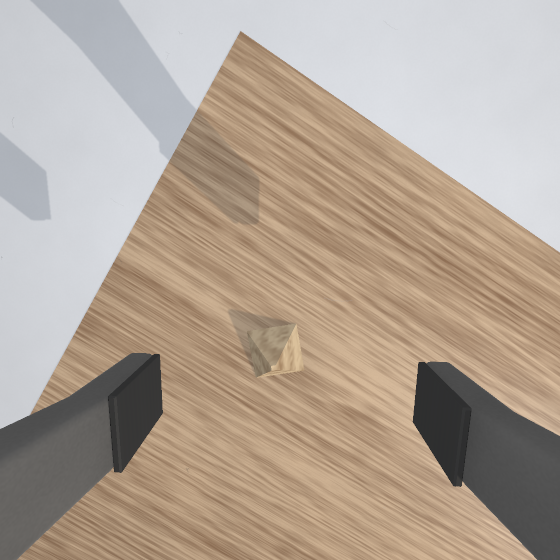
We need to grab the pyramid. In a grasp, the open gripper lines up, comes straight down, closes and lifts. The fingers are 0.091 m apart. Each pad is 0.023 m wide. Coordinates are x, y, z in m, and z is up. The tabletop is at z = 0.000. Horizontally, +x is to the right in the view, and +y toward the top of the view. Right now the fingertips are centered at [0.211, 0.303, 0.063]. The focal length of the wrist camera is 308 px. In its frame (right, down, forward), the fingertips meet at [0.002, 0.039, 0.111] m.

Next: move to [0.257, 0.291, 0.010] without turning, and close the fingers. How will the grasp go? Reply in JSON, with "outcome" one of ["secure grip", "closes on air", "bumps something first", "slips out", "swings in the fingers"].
{"outcome": "bumps something first"}

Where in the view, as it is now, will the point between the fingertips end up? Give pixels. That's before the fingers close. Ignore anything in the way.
[374, 360]

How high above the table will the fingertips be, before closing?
0.010 m

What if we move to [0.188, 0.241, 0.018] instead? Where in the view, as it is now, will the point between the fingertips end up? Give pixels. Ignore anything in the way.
[244, 450]

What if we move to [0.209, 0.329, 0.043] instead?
[283, 304]
